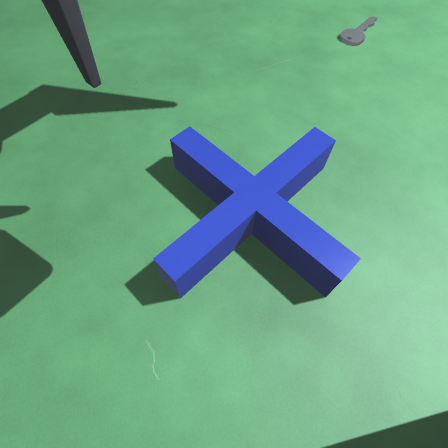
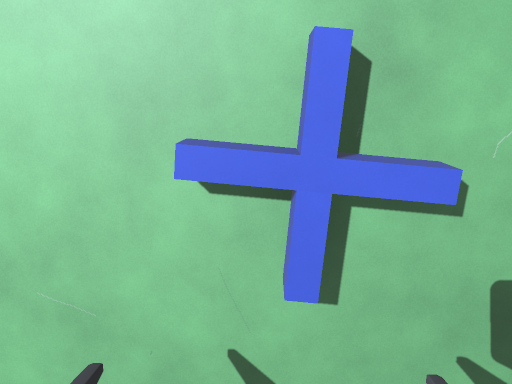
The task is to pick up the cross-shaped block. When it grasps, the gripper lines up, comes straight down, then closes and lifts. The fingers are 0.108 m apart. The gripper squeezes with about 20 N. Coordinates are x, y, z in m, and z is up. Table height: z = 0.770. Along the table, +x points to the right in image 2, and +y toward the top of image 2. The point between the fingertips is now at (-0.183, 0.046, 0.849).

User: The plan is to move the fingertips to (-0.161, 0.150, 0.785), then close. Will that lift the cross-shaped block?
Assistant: Yes

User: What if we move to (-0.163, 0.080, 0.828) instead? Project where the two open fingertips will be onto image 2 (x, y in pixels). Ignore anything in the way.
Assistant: (171, 250) and (469, 258)

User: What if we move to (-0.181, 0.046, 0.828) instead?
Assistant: (129, 333) and (411, 342)
